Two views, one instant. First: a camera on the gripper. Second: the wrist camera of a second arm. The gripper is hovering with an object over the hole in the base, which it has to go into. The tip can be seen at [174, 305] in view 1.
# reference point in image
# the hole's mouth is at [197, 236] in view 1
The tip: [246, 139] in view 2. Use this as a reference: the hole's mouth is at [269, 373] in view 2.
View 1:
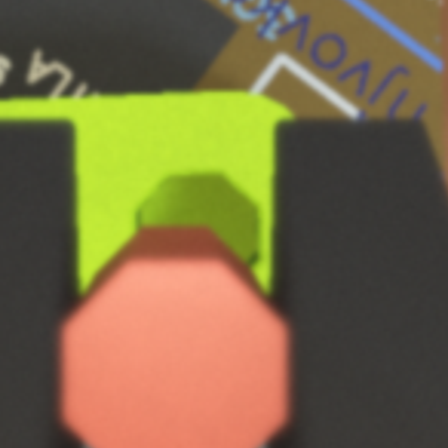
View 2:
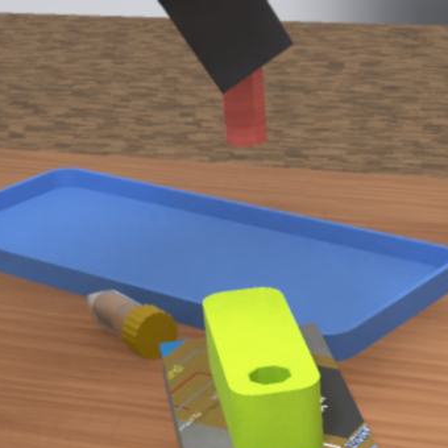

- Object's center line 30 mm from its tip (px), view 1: [174, 356]
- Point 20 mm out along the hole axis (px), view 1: [194, 248]
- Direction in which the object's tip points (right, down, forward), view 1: [0.00, -0.08, 1.00]
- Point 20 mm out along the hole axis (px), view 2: [264, 306]
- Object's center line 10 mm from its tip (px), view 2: [243, 99]
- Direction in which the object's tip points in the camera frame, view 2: [0.04, 0.83, 0.56]
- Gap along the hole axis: 64.7 mm
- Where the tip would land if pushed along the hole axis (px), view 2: [265, 373]
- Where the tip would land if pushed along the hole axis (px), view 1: [191, 247]
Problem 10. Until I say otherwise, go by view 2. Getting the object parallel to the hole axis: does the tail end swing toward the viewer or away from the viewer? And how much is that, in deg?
Away, 1°
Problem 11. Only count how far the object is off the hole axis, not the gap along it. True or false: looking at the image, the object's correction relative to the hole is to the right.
True
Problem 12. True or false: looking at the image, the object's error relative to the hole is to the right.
False
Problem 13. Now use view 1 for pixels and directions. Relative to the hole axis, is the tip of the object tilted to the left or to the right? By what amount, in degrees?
Left, 1°
